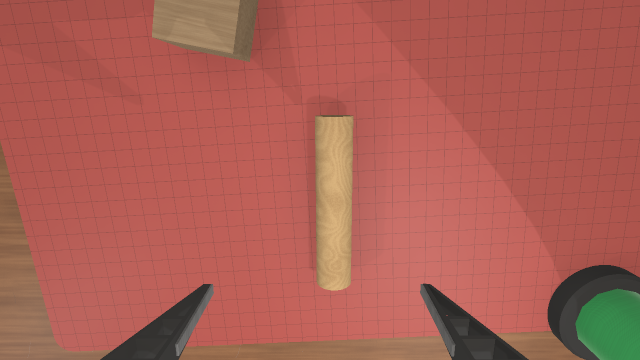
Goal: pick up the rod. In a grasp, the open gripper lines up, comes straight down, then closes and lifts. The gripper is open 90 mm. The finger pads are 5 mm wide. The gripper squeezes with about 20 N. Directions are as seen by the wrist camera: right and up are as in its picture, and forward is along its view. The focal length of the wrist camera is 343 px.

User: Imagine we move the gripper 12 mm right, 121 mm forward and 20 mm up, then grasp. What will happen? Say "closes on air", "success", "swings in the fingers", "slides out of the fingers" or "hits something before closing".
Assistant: closes on air

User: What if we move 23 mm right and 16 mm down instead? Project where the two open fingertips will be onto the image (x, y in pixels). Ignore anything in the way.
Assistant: (265, 324) and (472, 325)

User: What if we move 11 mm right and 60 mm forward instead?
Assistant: (261, 257) and (409, 257)

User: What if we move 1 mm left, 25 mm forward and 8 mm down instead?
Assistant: (227, 287) and (404, 287)

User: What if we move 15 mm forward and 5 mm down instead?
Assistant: (223, 288) and (410, 288)

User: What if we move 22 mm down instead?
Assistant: (213, 339) and (420, 340)

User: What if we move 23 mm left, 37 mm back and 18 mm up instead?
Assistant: (107, 269) and (381, 269)

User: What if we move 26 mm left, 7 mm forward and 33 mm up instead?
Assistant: (162, 211) and (359, 211)
